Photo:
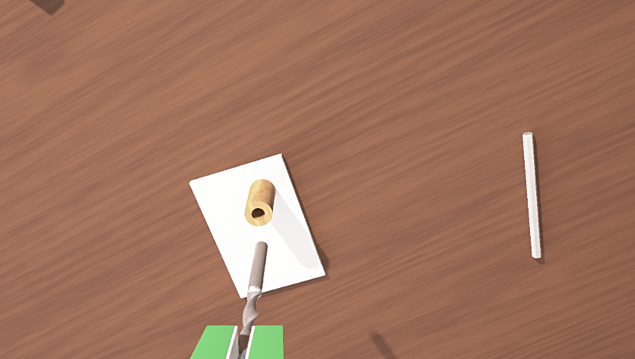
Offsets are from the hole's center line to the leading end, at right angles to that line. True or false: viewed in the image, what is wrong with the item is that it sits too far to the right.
True
